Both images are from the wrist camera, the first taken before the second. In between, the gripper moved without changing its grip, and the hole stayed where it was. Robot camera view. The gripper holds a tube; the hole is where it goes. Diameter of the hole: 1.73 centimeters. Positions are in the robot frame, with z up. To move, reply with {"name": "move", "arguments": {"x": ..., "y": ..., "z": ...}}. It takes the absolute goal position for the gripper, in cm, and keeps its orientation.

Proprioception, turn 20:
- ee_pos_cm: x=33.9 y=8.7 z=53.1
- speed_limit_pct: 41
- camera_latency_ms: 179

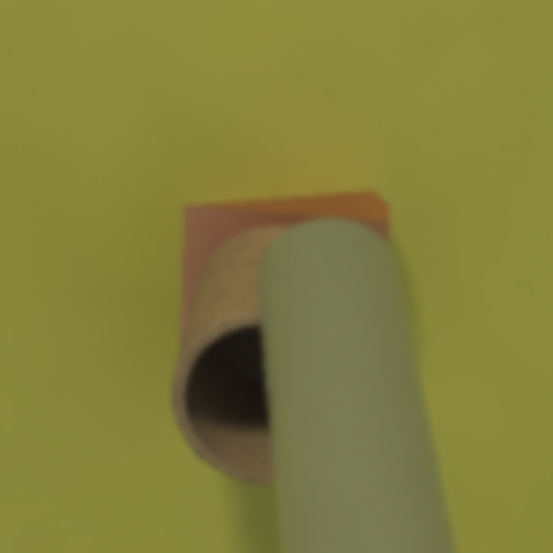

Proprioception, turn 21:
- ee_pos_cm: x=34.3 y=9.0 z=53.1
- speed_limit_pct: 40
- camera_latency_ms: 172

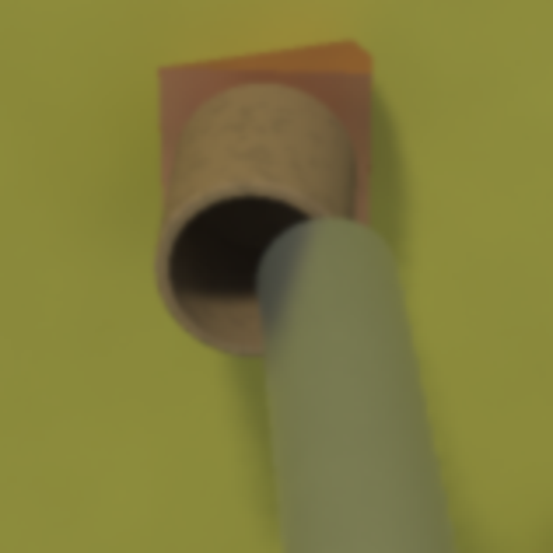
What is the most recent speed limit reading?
40%

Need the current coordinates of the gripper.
x=34.3 y=9.0 z=53.1

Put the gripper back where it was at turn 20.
{"name": "move", "arguments": {"x": 33.9, "y": 8.7, "z": 53.1}}
